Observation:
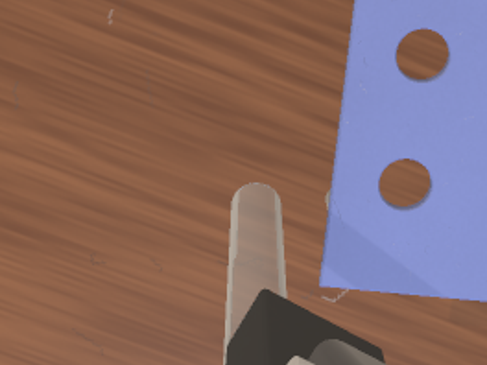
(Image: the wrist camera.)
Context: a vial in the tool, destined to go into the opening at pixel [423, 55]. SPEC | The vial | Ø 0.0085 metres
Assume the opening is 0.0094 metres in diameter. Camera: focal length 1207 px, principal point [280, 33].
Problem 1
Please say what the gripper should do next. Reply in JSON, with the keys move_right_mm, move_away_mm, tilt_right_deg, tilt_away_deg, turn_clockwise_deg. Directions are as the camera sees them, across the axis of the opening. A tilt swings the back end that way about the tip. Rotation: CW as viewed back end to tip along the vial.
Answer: {"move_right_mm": 35.2, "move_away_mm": -13.8, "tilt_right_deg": 1, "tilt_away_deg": -2, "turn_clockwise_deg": 0}
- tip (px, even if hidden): [256, 204]
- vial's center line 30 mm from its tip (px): [256, 278]
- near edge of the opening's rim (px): [415, 30]
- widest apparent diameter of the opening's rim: 54 px
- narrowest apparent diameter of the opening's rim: 52 px
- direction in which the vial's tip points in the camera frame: [-0.02, -0.22, 0.97]

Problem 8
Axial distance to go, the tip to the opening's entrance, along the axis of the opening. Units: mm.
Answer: Can't tell exactly from nearly end-on: roughly 2 to 25 mm. A look from the side would settle it.
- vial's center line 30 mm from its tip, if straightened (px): [259, 271]
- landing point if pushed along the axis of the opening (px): [255, 187]
